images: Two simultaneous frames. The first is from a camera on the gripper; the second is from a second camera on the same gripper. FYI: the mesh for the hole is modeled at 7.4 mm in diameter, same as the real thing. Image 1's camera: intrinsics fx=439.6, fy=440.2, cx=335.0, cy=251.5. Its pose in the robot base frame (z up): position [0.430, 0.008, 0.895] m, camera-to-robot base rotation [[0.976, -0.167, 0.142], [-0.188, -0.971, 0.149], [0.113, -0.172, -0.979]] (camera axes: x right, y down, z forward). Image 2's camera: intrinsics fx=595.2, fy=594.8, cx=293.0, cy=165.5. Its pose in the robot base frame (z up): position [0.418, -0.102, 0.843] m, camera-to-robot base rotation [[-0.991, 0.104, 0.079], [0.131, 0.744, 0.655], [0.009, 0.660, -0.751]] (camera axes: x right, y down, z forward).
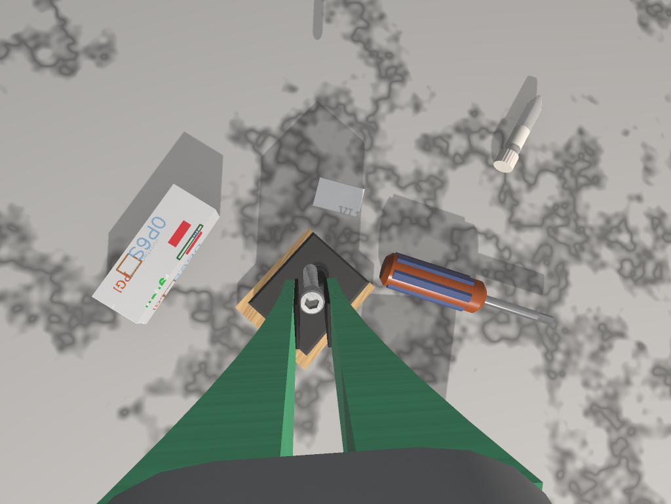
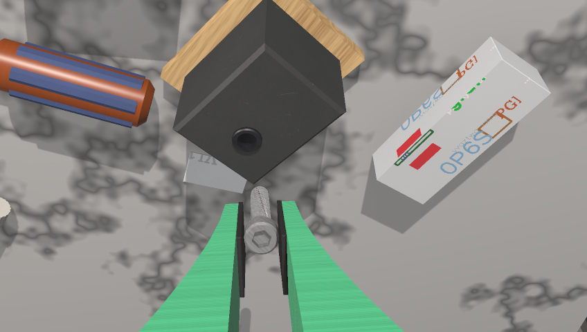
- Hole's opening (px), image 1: (318, 276)
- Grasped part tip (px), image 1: (310, 270)
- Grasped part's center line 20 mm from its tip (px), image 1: (311, 285)
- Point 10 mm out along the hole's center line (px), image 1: (319, 274)
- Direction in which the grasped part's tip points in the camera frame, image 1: [-0.07, -0.27, 0.96]
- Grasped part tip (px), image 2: (259, 194)
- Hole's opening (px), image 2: (246, 141)
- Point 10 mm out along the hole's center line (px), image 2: (245, 159)
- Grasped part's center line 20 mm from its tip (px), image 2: (260, 216)
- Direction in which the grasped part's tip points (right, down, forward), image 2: [-0.07, -0.27, 0.96]
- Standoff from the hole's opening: 27.5 mm
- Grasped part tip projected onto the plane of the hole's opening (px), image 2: (262, 141)
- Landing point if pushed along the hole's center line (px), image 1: (307, 277)
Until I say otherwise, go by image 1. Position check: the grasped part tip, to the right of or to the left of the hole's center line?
Left
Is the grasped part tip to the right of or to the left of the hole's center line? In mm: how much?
5.5 mm left
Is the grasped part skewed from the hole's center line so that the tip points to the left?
No
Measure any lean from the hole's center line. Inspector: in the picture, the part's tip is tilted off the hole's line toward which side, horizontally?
Right
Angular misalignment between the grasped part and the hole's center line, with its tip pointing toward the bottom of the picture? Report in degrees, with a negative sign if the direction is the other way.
-26
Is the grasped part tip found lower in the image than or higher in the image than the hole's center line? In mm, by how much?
0.3 mm lower
